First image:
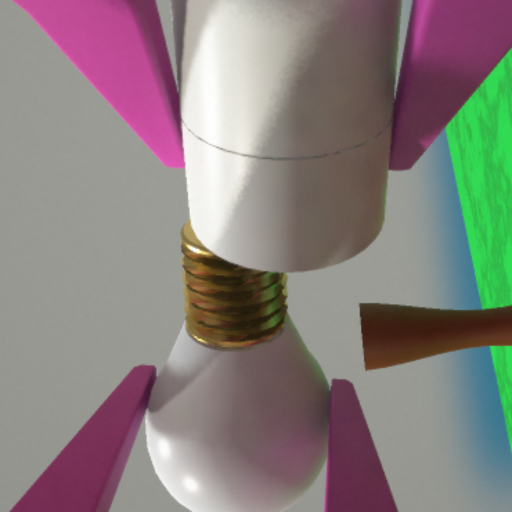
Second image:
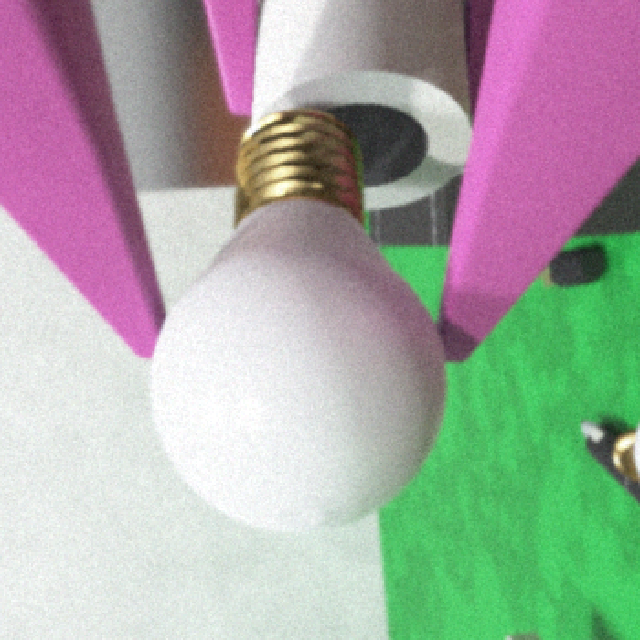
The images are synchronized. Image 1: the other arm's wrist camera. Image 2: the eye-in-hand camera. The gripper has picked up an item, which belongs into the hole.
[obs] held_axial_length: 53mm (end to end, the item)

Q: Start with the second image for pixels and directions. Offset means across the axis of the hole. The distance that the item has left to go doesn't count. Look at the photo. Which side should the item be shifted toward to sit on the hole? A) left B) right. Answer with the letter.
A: B
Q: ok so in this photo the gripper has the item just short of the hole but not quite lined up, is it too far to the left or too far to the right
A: too far to the left
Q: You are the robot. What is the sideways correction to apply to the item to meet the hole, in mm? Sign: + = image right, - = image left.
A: +8.4 mm
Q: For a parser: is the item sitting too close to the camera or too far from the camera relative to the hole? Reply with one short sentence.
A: It is too close to the camera.
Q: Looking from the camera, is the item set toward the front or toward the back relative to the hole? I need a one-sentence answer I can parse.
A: It is set toward the front.
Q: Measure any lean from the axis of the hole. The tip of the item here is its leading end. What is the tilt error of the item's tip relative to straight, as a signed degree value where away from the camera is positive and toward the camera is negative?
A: +10.3°
